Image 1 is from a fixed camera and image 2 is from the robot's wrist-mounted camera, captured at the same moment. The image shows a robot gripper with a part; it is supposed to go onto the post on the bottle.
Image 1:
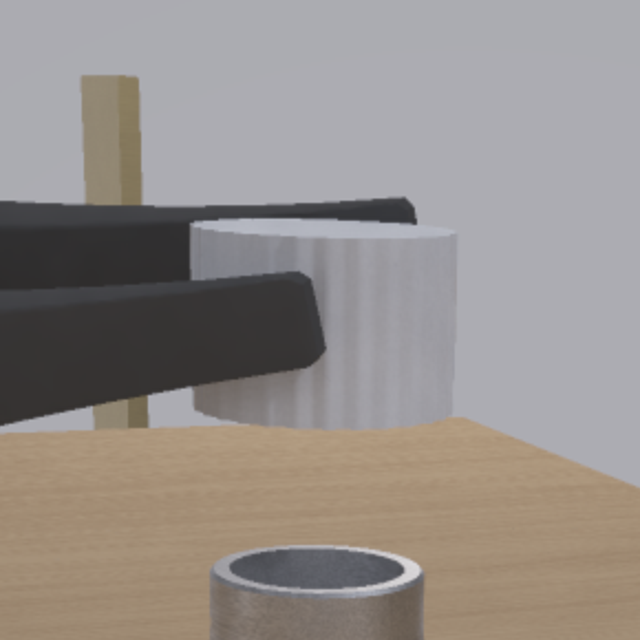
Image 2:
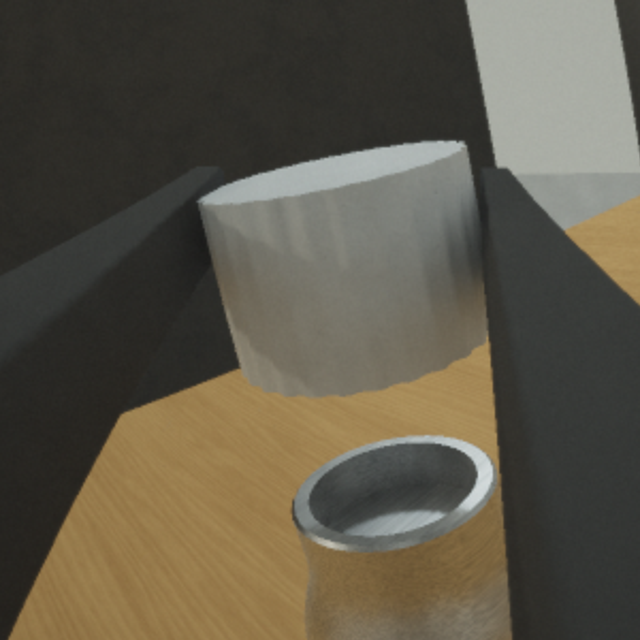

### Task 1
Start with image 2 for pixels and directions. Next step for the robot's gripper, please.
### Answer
Move the part 0.0023 m left and 0.0014 m closer to the camera. Then slide it straight on.
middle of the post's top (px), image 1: (317, 567)
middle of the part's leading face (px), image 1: (323, 408)
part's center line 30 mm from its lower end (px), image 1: (324, 228)
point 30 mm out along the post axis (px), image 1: (318, 399)
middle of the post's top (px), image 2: (392, 485)
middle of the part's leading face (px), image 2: (368, 339)
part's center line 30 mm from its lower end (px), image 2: (331, 170)
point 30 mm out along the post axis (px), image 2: (355, 339)
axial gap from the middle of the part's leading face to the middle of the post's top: 0.0289 m
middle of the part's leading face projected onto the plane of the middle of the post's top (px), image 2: (403, 478)
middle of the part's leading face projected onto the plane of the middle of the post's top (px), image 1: (323, 571)
